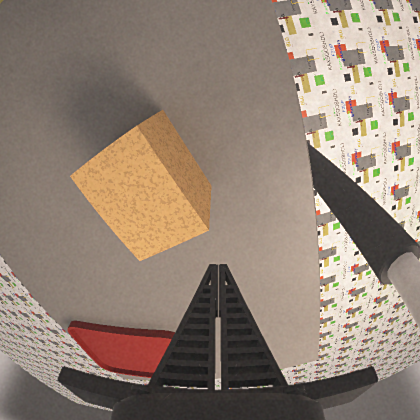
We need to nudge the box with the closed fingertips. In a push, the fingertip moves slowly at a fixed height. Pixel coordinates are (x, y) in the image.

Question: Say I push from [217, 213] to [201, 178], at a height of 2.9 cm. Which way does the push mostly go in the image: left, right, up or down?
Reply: up

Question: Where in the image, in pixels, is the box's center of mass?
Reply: [149, 181]

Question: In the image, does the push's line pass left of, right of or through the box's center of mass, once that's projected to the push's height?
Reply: Right of it

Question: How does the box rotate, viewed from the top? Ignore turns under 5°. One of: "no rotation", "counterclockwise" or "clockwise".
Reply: counterclockwise
